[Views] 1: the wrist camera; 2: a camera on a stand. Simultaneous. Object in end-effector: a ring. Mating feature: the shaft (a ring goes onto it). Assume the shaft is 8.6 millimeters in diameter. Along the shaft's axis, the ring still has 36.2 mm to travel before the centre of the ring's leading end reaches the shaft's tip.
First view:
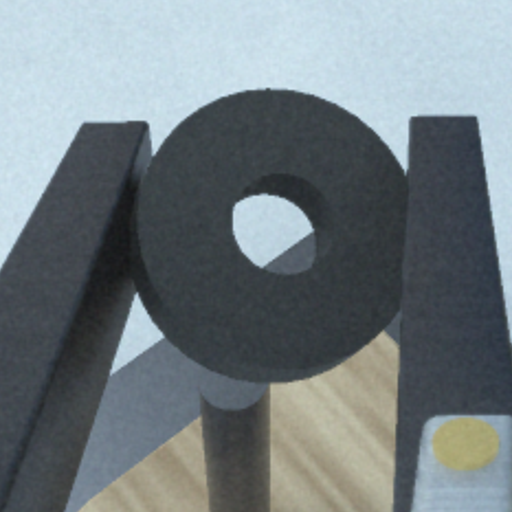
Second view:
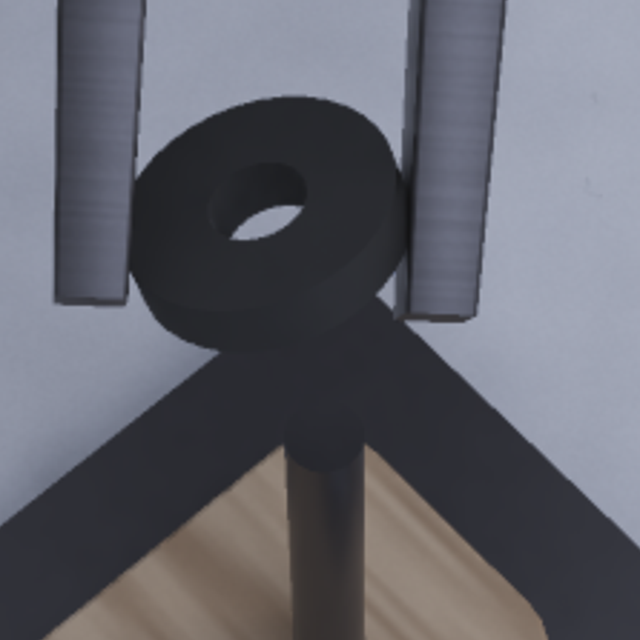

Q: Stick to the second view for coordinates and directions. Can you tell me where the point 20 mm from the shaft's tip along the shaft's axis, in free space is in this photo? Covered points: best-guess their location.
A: [322, 348]

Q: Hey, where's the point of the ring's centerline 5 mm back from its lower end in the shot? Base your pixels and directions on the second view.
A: [261, 210]

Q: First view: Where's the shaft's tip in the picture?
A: [233, 376]

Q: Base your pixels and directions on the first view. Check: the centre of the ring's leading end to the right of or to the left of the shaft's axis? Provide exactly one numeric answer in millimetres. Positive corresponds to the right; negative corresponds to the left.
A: 4.0

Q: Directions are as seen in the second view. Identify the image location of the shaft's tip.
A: [324, 436]

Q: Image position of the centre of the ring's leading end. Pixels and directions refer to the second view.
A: [276, 244]

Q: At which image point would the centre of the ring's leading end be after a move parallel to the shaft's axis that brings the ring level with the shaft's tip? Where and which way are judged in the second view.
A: [283, 410]

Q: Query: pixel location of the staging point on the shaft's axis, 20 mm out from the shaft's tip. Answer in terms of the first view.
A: [229, 293]

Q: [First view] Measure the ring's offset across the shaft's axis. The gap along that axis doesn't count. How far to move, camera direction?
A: 3.5 mm away from the camera.

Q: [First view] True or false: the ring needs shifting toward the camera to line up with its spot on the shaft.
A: False

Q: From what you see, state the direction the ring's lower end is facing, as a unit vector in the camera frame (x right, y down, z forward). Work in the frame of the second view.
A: [0.20, 0.71, 0.68]

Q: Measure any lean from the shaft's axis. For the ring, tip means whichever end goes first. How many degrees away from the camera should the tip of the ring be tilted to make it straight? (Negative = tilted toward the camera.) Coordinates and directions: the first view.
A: -14.5°

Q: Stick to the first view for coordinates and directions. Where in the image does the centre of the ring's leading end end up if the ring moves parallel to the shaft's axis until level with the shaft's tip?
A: [268, 402]

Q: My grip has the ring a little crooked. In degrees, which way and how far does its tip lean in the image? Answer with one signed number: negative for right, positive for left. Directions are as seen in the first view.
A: 13.6°

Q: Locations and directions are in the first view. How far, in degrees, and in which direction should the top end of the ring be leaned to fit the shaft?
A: 13.6° to the left

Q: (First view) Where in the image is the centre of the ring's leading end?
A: [267, 242]

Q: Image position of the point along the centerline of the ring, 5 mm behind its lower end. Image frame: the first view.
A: [279, 227]

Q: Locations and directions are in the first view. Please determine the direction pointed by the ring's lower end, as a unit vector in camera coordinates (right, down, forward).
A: [-0.34, 0.44, 0.83]
